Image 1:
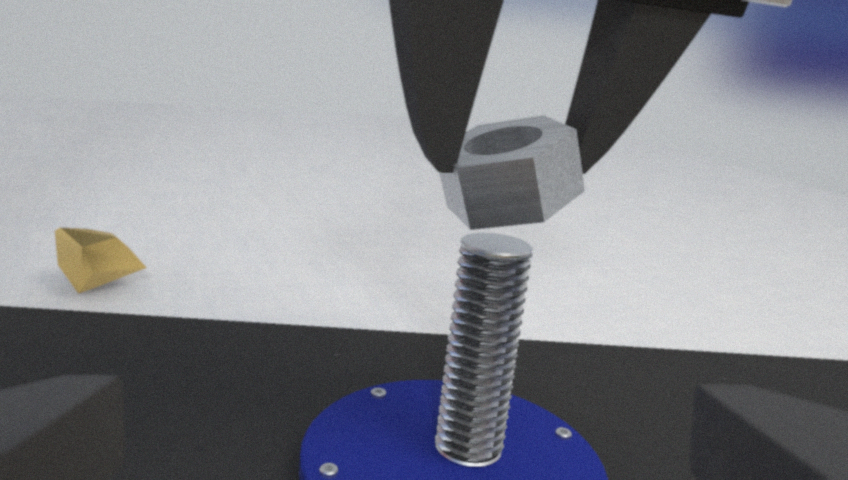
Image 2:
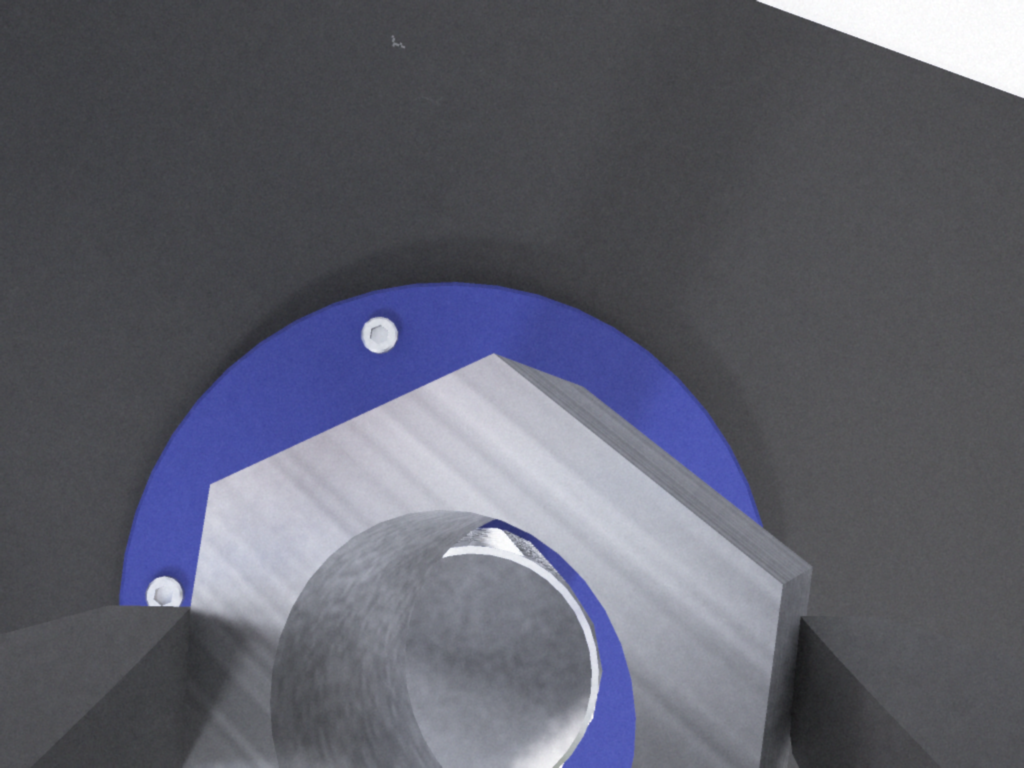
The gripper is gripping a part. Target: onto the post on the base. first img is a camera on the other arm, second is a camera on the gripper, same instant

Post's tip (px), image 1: (496, 242)
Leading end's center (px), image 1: (514, 200)
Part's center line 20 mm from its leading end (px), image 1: (503, 141)
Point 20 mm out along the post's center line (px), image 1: (505, 180)
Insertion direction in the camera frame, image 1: [-0.10, 0.95, 0.28]
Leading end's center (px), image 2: (545, 665)
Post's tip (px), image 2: (472, 674)
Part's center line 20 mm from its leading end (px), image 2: (444, 708)
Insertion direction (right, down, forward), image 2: [-0.01, 0.11, 0.99]
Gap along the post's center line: 0.0131 m
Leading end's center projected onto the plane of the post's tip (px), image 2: (539, 644)
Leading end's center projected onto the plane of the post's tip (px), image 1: (508, 239)
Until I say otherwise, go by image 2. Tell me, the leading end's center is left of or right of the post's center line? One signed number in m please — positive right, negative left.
0.0061
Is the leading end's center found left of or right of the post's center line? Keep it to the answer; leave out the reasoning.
Right
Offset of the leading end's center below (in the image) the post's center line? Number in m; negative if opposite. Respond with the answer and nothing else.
-0.0027
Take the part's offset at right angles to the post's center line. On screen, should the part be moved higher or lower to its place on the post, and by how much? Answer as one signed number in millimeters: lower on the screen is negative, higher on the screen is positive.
-2.7 mm
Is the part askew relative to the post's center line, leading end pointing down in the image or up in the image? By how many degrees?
0°
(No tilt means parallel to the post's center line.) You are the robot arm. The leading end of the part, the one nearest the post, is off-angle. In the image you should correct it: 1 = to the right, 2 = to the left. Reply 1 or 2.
2
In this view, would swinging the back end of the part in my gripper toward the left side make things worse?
Yes
